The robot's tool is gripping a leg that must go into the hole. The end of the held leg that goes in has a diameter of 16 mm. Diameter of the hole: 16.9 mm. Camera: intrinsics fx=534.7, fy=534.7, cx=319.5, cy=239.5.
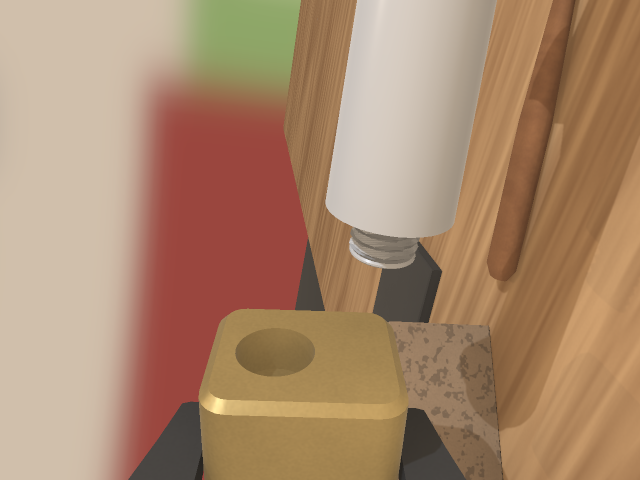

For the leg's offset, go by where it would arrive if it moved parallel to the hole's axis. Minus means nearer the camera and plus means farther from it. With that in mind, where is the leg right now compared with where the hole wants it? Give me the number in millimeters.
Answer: +20 mm

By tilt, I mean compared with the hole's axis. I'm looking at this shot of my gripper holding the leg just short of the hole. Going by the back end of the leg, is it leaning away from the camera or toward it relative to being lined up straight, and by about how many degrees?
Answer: Toward the camera, 2°

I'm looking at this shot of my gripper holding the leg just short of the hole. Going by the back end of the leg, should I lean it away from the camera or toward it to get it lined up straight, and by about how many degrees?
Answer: Away from the camera, 2°

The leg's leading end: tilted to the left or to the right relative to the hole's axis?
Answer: Left

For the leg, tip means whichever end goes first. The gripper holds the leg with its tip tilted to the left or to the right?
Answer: The tip is tilted to the left.

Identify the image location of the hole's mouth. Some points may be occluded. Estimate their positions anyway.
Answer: (275, 350)

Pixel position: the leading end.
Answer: (381, 253)

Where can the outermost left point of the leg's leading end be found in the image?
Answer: (350, 249)

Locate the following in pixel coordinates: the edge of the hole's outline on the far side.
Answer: (280, 328)

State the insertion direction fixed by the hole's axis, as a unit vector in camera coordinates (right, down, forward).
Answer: [-0.04, 0.91, 0.42]

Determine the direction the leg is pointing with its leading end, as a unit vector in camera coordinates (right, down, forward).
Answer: [-0.10, 0.89, 0.45]

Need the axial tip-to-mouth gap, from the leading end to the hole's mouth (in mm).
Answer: 15

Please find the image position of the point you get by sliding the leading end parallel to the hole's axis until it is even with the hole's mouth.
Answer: (376, 306)
